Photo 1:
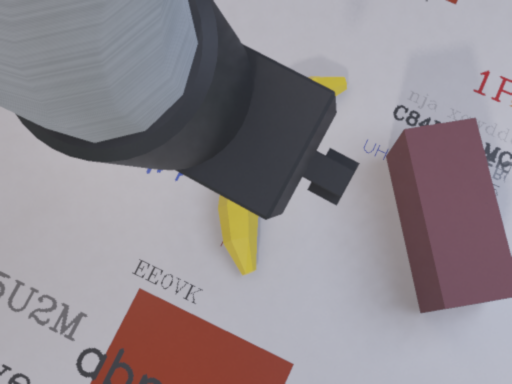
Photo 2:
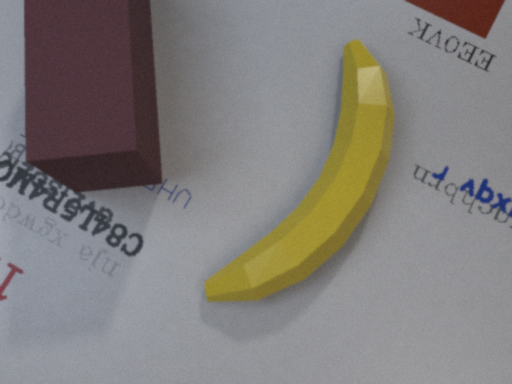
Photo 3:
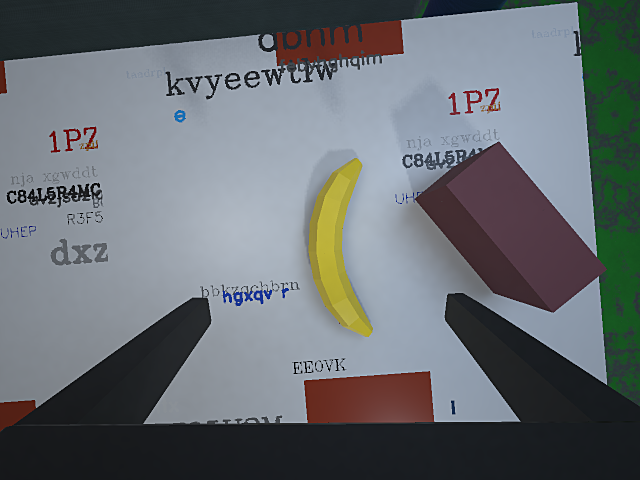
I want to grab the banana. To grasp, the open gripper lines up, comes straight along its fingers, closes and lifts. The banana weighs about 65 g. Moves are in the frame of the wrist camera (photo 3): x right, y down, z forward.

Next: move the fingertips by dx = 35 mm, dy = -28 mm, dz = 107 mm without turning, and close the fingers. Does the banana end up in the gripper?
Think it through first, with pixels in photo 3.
Open fingertips: (302, 244) and (424, 242)
Their height above the table: 8 mm
Way in: clear.
The fingers overlap it by 19 mm from their tips.
Width at the pads: 29 mm
Once gripped, the pads press on it about 5° from head-on.
Weight: about 65 g
Center of mass: (334, 249)
The pads can hold that.
Answer: Yes
